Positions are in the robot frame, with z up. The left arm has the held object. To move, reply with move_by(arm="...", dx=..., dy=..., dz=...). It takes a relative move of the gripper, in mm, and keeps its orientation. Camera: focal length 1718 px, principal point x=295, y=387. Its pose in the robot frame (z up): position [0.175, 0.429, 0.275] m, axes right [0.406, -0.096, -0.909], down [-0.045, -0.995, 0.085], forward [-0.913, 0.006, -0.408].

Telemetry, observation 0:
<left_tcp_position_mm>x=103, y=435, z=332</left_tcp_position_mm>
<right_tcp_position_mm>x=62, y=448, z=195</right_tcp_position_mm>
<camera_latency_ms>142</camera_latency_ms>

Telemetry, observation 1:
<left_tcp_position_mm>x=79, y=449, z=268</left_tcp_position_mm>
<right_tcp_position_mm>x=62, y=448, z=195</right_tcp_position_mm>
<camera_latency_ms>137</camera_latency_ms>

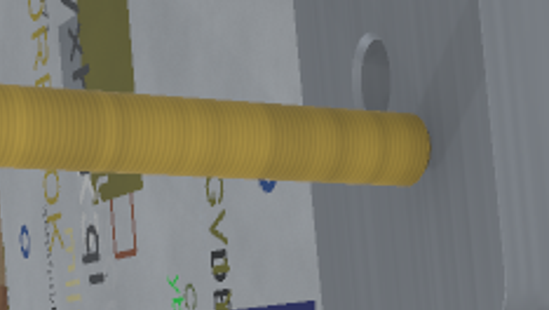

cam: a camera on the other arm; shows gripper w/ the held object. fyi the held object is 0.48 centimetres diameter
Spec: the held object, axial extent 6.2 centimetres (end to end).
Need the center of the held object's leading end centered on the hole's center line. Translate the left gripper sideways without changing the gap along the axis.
move_by(arm="left", dx=-7, dy=6, dz=0)
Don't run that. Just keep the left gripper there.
move_by(arm="left", dx=0, dy=0, dz=0)
